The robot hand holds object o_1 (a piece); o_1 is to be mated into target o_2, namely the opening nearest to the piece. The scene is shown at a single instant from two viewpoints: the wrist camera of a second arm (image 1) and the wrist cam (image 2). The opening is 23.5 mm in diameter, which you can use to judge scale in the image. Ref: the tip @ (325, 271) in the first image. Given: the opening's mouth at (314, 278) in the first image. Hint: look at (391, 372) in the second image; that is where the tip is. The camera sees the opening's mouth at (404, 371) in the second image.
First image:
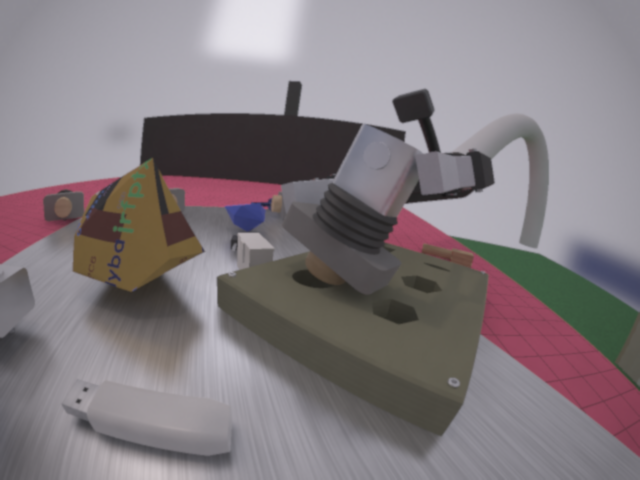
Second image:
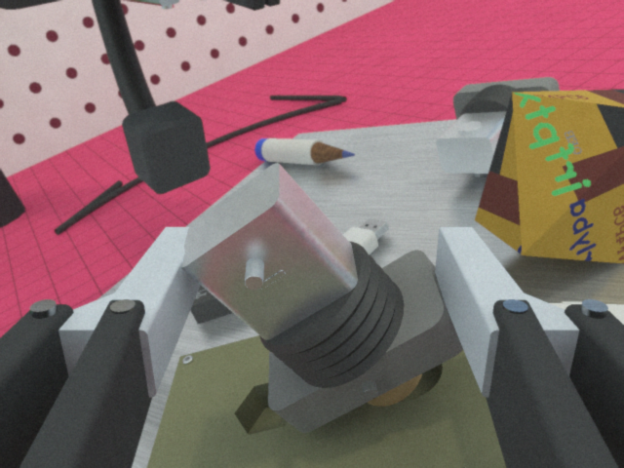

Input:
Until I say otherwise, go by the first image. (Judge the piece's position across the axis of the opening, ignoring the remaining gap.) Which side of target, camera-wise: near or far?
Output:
Far.
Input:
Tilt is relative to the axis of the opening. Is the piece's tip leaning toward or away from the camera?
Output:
It's leaning away from the camera.
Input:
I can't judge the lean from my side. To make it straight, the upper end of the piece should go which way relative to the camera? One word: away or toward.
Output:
away
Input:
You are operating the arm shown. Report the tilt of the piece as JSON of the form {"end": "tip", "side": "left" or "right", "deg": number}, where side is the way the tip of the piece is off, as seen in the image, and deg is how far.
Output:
{"end": "tip", "side": "left", "deg": 19}
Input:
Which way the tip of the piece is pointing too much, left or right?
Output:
It points too much to the left.
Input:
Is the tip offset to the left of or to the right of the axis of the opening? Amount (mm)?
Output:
4.7 mm right
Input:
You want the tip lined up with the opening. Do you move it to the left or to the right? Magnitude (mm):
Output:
4.7 mm left
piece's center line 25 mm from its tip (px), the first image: (348, 229)
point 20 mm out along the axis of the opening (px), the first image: (319, 240)
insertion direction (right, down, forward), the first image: [-0.12, 0.95, 0.29]
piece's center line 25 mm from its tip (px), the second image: (343, 325)
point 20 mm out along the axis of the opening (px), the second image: (388, 322)
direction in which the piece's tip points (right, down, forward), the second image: [0.60, 0.64, 0.48]
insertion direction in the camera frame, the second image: [0.31, 0.83, 0.47]
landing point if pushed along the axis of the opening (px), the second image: (395, 382)
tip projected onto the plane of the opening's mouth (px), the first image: (324, 278)
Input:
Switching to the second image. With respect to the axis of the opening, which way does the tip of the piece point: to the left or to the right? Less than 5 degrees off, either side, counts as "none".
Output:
right
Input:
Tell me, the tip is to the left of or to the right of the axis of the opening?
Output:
left
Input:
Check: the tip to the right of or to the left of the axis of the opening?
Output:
left
